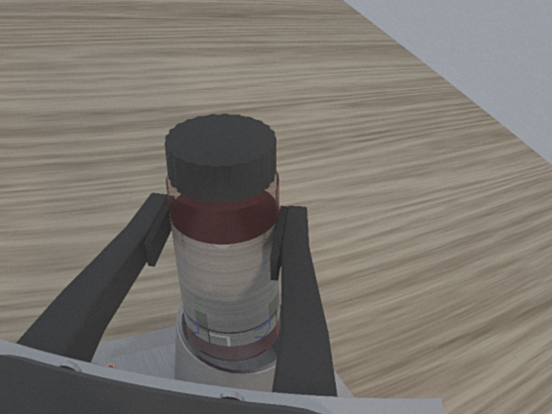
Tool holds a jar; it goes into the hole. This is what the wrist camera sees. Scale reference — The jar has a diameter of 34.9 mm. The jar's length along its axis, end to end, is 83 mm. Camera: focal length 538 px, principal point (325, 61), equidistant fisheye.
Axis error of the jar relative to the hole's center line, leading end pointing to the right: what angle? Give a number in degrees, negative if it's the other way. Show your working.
Leading end at (233, 329)
50 mm back along its center line: (225, 227)
If it were straight, that would be at (249, 240)
The difference has a component of 26.9 px to the left
At about 3.13 px/mm, that's 26.9 / 3.13 = 8.6 mm
Its rear end leans asin(8.6 / 50) = 10° that way, so its leading end points to the right
=> 10

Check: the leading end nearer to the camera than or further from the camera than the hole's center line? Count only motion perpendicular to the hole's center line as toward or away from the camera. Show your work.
Leading end at (233, 329), hole at (236, 324)
Gap along the axis ≈ 3.1 mm
Pushed straight in, it lands at (232, 333)
Its miss has a component of 10.2 px nearer to the camera
Scale that way ≈ 2.03 px/mm
Offset = 10.2 / 2.03 = 5.0 mm
=> Nearer

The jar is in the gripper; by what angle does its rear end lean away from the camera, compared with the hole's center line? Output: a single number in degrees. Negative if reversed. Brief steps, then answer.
If it were straight, the jar would be seen about 36° from end-on
It's seen about 42° from end-on
Its rear end leans 42 - 36 = 6° further from the camera, so its leading end points nearer to the camera
=> 6

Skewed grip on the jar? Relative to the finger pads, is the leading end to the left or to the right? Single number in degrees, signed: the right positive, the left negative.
0

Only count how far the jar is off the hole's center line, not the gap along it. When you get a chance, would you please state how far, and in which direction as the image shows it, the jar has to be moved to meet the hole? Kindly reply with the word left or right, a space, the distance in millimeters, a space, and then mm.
right 0.9 mm

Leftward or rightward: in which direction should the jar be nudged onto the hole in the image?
Rightward

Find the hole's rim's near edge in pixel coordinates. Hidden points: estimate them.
(228, 368)

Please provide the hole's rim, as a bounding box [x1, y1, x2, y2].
[181, 283, 290, 370]

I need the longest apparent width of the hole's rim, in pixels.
110 px

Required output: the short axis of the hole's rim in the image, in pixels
85 px

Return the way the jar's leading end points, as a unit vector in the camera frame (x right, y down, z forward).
[-0.04, 0.94, 0.34]

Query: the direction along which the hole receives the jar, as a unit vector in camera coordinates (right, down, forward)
[-0.21, 0.89, 0.41]

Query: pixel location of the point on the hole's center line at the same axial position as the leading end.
(237, 319)
